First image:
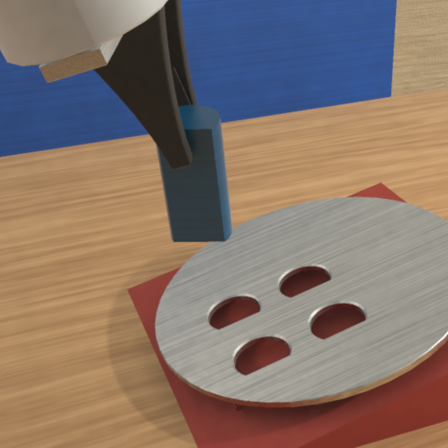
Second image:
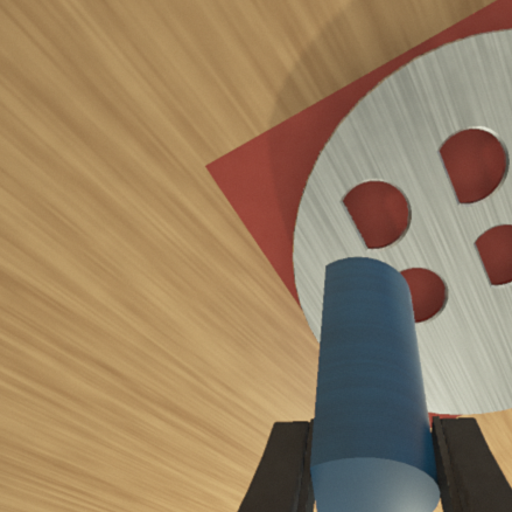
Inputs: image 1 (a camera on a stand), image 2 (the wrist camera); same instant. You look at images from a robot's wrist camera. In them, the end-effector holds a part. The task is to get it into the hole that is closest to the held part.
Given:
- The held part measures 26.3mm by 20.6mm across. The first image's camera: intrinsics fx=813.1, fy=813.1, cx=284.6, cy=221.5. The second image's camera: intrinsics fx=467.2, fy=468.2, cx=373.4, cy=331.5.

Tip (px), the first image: [201, 231]
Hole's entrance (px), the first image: [261, 354]
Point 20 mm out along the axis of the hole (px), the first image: [251, 322]
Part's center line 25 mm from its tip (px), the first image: [194, 181]
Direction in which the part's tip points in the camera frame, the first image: [0.05, 0.82, 0.57]
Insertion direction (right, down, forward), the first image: [0.22, 0.83, 0.51]
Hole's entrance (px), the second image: [374, 217]
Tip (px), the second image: [358, 301]
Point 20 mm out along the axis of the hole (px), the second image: [378, 234]
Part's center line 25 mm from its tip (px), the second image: [359, 375]
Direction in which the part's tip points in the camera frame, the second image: [-0.03, -0.67, 0.74]
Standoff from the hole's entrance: 80.3 mm
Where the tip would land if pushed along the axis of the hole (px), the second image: [348, 203]
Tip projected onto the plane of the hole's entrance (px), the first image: [248, 370]
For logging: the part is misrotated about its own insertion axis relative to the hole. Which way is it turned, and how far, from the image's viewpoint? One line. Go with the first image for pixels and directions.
clockwise 26 degrees
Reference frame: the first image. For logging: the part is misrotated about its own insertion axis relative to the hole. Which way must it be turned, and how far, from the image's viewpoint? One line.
counterclockwise 26 degrees
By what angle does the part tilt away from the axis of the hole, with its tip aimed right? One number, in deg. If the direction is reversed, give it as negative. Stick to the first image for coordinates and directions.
-9
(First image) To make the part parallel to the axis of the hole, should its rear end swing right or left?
Left
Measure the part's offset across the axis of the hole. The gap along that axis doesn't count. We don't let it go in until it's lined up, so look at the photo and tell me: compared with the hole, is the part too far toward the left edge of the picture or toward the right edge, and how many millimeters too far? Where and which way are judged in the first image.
Toward the left edge, 8.3 mm
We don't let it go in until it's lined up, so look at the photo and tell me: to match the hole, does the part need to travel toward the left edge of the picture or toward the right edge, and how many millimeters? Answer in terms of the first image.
Toward the right edge, 8.3 mm
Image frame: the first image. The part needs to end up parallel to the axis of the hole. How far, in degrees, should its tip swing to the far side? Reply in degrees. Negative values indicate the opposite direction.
-5
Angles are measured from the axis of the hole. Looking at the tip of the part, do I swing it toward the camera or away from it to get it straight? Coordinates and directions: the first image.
Toward
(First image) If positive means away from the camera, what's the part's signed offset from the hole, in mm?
-8.1 mm
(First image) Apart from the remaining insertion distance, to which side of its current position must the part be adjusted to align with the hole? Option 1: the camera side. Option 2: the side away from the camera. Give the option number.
2
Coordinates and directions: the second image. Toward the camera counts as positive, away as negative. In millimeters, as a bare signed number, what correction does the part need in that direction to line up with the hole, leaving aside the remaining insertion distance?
-7.0
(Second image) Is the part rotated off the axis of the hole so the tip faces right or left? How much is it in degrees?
4 degrees right
